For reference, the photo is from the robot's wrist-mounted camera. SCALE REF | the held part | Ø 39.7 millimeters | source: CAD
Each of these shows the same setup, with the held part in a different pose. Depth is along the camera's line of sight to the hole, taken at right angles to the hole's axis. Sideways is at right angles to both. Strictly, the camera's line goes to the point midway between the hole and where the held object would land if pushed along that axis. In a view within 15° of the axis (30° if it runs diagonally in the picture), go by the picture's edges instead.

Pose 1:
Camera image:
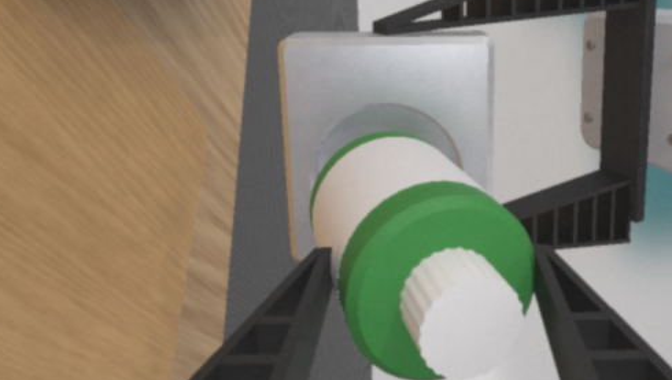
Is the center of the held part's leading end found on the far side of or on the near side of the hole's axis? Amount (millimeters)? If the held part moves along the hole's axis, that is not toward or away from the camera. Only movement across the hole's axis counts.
near side, 3.3 mm
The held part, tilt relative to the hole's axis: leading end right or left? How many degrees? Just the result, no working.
left, 18 degrees
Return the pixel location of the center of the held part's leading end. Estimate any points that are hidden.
(383, 201)
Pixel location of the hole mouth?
(386, 177)
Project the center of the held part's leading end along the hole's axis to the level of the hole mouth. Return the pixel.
(389, 167)

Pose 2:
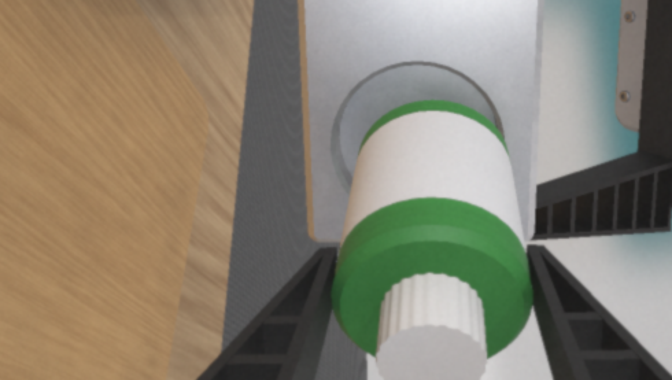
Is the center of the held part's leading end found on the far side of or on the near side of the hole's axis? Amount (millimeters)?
far side, 1.9 mm
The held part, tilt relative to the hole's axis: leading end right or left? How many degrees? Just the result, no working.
right, 1 degree
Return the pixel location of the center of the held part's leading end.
(433, 161)
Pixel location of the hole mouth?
(417, 147)
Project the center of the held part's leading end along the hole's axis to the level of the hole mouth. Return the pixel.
(433, 154)

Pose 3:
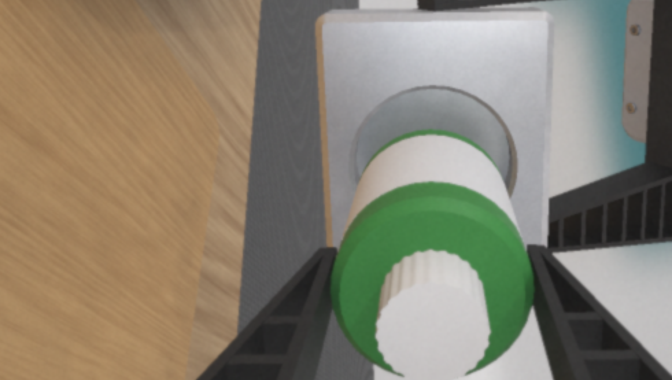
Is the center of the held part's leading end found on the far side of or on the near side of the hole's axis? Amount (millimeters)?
far side, 5.4 mm
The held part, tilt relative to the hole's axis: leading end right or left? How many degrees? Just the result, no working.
0 degrees
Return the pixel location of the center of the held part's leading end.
(431, 198)
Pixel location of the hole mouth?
(433, 168)
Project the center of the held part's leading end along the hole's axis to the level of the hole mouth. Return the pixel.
(431, 186)

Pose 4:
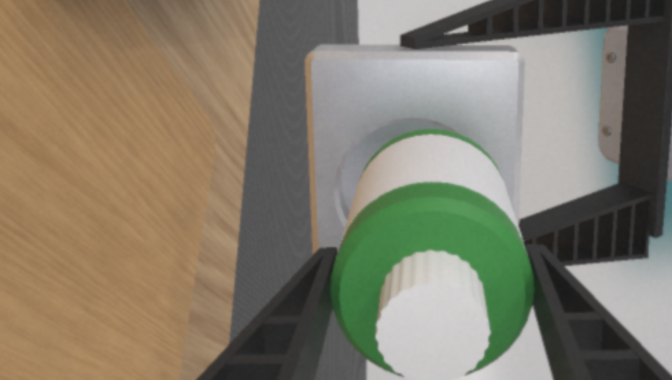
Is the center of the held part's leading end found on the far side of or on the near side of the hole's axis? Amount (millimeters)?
near side, 7.3 mm
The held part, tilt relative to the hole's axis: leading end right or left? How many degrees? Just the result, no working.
0 degrees
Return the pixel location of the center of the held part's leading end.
(431, 197)
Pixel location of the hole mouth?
(412, 193)
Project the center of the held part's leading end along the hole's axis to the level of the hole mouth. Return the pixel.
(430, 171)

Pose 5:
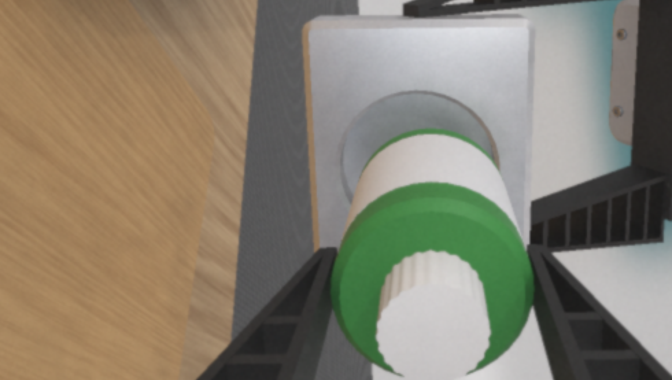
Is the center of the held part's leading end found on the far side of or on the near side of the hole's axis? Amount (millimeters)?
far side, 2.8 mm
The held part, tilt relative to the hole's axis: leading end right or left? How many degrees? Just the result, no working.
0 degrees
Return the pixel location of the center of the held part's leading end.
(430, 196)
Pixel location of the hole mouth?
(417, 171)
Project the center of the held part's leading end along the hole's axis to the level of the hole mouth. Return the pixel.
(430, 180)

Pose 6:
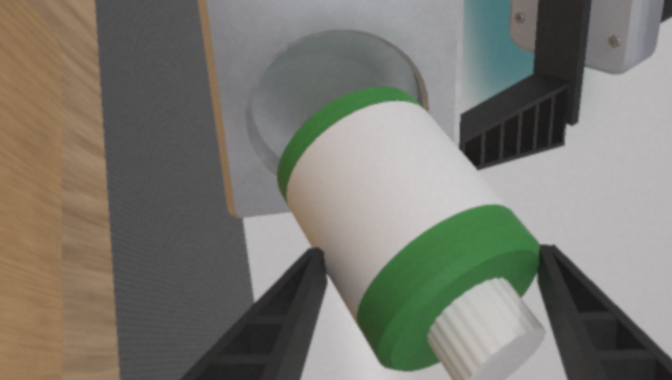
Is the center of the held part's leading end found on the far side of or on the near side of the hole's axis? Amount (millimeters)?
far side, 2.4 mm
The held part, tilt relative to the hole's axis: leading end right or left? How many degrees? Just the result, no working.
left, 17 degrees
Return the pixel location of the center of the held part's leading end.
(349, 146)
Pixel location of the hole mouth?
(340, 116)
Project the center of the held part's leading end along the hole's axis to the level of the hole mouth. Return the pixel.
(344, 123)

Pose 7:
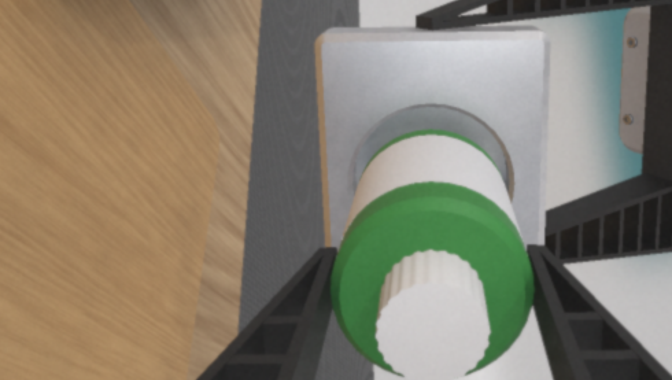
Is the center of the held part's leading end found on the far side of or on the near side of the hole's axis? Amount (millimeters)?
0.0 mm
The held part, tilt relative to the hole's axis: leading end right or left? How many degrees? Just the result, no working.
0 degrees
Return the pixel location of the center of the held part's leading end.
(431, 198)
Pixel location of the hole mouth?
(431, 184)
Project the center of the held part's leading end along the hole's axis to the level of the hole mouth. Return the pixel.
(431, 184)

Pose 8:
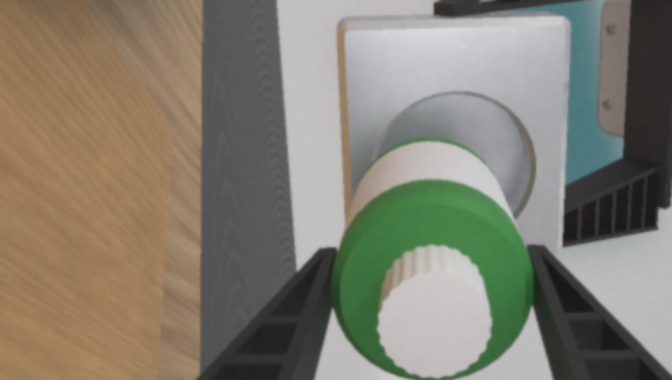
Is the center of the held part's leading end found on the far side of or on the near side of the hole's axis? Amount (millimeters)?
far side, 2.6 mm
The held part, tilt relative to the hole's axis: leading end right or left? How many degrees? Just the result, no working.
right, 5 degrees
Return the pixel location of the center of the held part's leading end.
(428, 206)
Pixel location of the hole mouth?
(454, 173)
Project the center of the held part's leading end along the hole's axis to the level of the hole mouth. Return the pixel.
(424, 194)
